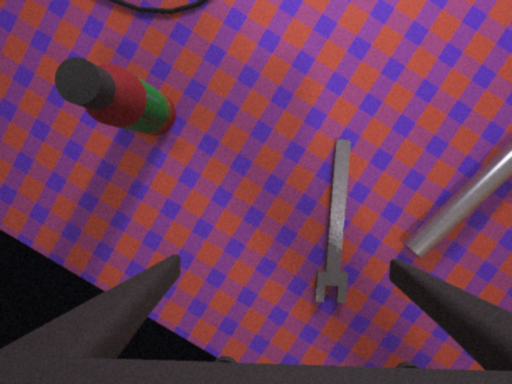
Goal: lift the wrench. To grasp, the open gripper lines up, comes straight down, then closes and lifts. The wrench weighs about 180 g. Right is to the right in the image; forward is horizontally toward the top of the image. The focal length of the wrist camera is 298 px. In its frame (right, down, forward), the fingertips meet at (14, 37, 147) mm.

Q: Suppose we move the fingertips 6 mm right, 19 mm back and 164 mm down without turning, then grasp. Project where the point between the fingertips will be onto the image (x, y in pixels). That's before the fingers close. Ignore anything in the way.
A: (279, 229)

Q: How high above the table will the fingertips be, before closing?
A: 5 mm

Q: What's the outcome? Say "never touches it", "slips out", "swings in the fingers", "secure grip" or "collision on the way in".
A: collision on the way in
